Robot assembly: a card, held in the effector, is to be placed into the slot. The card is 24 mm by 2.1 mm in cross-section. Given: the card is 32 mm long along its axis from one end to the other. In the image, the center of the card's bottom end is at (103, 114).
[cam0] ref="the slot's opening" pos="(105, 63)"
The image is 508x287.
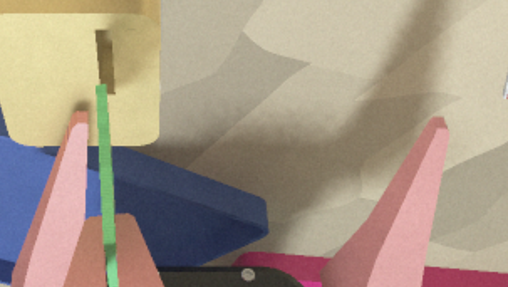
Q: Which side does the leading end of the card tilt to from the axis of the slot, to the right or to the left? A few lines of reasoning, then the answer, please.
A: Leading end at (103, 114)
30 mm back along its center line: (111, 256)
If it were straight, that would be at (97, 256)
The difference has a component of 14.1 px to the right
At about 5.42 px/mm, that's 14.1 / 5.42 = 2.6 mm
Its back end leans asin(2.6 / 30) = 5° that way, so its leading end points to the left
Answer: left

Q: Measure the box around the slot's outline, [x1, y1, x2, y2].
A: [94, 29, 115, 94]

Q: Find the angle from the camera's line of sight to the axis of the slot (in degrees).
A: 56

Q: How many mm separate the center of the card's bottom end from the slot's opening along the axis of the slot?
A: 11.9 mm

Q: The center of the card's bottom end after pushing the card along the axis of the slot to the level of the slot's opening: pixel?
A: (105, 66)
